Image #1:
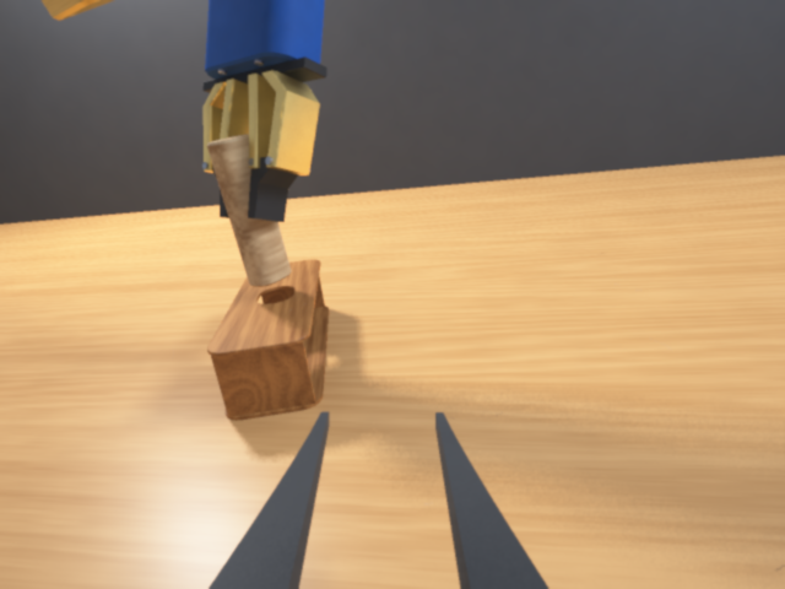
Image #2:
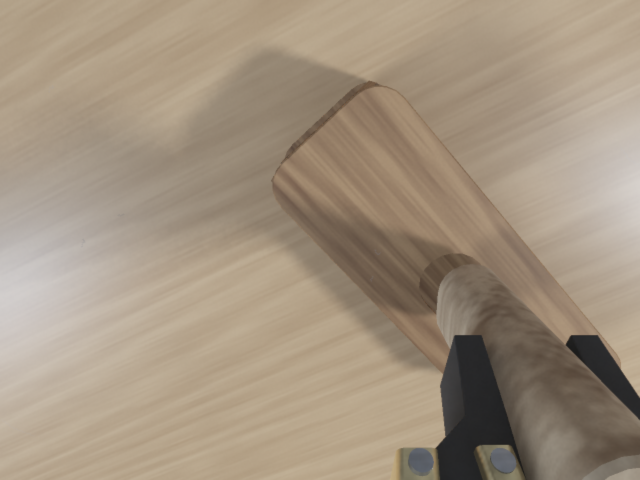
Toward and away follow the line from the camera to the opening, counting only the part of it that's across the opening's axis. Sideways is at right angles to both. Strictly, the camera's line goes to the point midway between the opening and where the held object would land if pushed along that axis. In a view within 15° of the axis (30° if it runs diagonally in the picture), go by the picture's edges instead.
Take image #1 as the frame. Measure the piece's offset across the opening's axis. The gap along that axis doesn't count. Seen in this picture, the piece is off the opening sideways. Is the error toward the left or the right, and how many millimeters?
Toward the left, 1 mm

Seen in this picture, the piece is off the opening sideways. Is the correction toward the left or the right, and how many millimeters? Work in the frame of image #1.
Toward the right, 1 mm

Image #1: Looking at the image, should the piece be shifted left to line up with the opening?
No

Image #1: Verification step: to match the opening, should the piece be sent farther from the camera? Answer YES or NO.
YES

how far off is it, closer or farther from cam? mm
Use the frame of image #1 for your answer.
closer, 1 mm

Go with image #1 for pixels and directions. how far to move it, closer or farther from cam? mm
farther, 1 mm

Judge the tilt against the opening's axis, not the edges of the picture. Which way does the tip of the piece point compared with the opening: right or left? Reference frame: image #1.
Right

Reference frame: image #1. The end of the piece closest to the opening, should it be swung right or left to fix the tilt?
It should be swung left.
